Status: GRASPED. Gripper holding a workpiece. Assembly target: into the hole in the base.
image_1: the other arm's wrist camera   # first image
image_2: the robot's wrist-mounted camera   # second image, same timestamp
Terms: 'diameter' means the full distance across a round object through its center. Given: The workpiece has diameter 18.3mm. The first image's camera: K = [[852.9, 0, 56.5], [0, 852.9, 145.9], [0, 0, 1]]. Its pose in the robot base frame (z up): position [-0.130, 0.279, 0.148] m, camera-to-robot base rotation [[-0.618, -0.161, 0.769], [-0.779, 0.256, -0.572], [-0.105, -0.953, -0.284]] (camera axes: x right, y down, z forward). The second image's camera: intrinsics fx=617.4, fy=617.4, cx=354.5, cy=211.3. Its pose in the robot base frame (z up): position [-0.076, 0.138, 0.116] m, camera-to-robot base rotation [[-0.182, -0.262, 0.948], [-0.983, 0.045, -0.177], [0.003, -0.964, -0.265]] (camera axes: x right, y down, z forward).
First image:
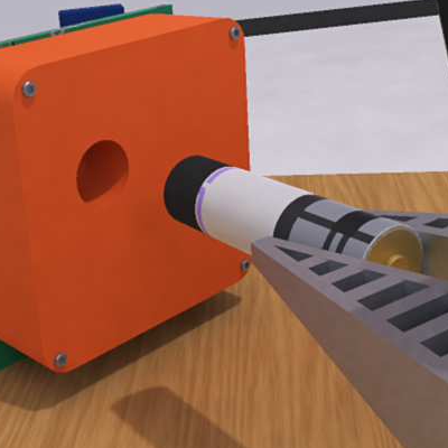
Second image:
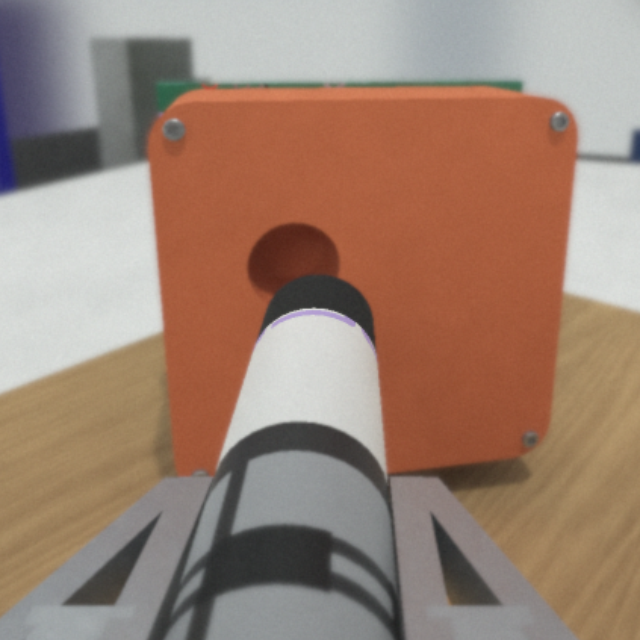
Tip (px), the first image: (191, 189)
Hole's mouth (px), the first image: (103, 174)
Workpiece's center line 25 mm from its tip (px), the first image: (255, 214)
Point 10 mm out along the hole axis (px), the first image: (126, 180)
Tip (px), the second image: (319, 324)
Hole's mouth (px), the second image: (294, 267)
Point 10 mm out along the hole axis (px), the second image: (298, 284)
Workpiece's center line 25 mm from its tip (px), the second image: (309, 410)
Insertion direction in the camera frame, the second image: [-0.18, -0.26, 0.95]
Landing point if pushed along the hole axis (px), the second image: (299, 257)
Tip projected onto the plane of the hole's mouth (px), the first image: (105, 165)
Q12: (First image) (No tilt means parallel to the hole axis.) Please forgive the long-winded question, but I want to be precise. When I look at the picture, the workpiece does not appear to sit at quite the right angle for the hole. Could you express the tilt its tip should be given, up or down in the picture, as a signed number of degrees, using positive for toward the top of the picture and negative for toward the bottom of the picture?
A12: -4°
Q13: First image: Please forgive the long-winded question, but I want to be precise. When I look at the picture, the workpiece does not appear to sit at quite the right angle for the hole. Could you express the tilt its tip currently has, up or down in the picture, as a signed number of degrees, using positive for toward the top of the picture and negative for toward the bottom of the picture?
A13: +4°
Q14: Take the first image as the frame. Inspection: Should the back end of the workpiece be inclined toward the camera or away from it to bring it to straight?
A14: The back end should be inclined 9° away from the camera.
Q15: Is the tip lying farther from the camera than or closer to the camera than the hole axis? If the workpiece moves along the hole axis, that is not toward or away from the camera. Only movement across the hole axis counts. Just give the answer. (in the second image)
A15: Closer
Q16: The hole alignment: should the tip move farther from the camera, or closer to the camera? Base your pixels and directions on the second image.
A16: Farther
